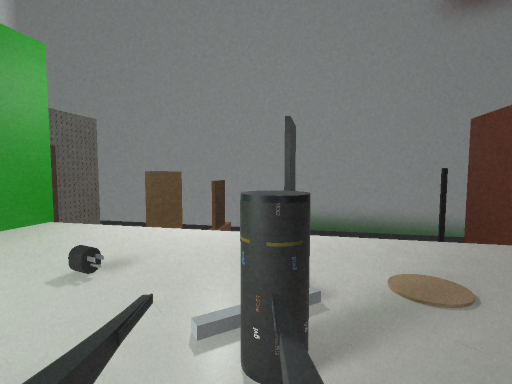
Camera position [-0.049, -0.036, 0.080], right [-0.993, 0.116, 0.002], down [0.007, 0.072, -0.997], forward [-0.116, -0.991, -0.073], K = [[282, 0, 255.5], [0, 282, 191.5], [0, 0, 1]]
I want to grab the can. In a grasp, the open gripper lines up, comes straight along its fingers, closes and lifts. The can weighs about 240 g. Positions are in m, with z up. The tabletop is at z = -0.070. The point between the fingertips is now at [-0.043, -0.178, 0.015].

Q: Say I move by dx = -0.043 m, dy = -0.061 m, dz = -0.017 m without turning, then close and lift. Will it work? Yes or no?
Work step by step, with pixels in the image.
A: Open fingertips: [233, 281] and [314, 281]
Their height above the table: 0.068 m
Way in: clear.
The fingers overlap it by 0.019 m from their tips.
Width at the pads: 0.049 m
Once gripped, the pads press on it about 20° from head-on.
Weight: about 240 g
Center of mass: [274, 278]
The pads can hold that.
Answer: Yes
